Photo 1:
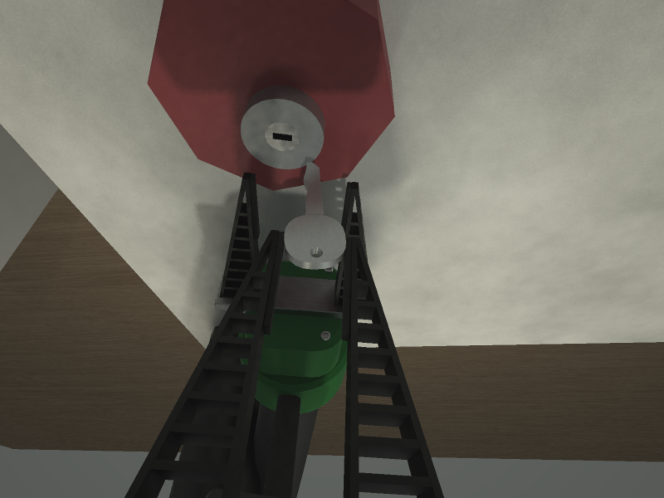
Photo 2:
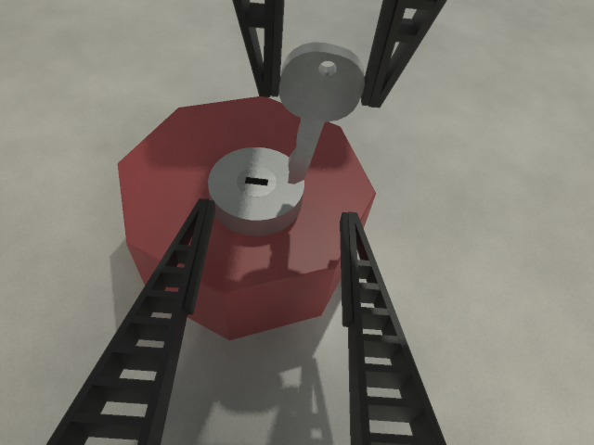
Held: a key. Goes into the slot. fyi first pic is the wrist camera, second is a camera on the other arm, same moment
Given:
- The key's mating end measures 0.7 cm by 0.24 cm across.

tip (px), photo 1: (309, 164)
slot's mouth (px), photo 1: (282, 136)
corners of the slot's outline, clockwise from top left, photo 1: (272, 132), (292, 135), (291, 141), (272, 138)
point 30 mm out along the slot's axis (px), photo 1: (271, 191)
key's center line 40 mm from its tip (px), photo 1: (315, 248)
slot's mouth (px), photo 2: (256, 181)
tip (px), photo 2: (291, 180)
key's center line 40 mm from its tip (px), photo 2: (324, 73)
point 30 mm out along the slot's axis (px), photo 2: (257, 109)
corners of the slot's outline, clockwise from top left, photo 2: (246, 176), (268, 179), (267, 186), (244, 183)
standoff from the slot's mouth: 8.1 mm
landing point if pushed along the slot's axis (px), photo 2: (289, 197)
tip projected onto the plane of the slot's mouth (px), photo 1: (311, 151)

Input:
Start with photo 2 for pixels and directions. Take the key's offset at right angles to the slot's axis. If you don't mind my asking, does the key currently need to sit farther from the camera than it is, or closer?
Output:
farther

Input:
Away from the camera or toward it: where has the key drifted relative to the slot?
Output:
Toward it

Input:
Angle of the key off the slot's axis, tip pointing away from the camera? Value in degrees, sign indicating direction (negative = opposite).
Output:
2

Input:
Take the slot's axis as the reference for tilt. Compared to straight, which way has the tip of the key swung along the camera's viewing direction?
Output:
Away from the camera

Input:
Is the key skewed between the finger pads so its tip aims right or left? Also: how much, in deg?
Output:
left, 7 deg

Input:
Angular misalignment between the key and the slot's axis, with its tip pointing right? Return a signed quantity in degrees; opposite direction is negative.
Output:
-7

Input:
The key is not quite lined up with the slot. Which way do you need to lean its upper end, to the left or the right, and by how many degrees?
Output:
To the left, 7°
